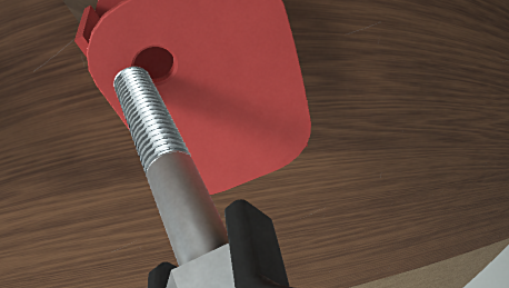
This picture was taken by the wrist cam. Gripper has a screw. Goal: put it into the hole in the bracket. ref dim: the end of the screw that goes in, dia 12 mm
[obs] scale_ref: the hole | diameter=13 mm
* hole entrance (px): (154, 66)
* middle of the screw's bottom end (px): (131, 81)
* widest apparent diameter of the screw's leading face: 36 px
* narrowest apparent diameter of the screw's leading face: 29 px
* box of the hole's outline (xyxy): [134, 47, 175, 83]
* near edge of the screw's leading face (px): (128, 66)
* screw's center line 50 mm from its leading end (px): (182, 199)
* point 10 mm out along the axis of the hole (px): (158, 79)
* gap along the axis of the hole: 1.2 mm
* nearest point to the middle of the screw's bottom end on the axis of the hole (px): (155, 67)
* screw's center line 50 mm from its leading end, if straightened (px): (145, 190)
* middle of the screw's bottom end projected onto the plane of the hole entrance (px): (131, 79)
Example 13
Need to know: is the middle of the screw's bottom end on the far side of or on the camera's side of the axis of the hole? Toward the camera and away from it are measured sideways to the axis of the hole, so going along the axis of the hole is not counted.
far side
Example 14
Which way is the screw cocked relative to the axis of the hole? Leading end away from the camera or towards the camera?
towards
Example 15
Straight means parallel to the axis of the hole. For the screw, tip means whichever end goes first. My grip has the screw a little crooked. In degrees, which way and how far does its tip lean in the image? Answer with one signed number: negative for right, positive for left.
9°
